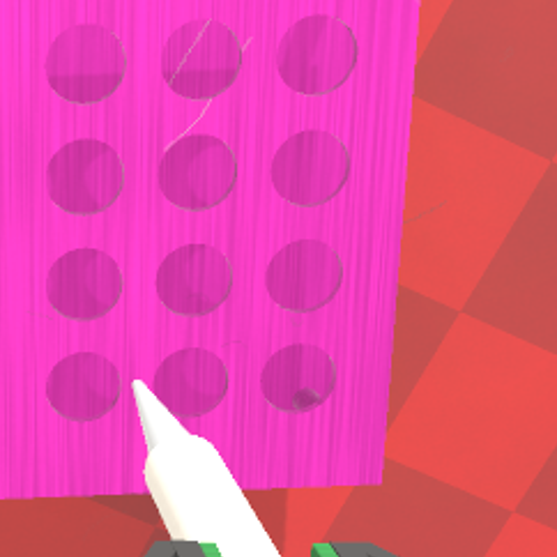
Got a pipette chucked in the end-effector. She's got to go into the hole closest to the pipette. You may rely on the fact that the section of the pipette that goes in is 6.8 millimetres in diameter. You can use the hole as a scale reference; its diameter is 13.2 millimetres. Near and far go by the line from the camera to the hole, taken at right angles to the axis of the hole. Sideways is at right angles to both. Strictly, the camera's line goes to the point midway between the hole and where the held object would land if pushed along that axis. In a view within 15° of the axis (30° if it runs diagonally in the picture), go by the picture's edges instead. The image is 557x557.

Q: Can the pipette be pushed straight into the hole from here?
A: Yes. It's lined up and straight, so slide it straight in.
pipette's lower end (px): [136, 383]
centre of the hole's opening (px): [84, 284]
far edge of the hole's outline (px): [100, 316]
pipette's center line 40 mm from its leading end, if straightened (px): [206, 516]
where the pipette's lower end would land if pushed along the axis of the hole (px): [89, 292]
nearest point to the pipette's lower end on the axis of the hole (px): [130, 374]
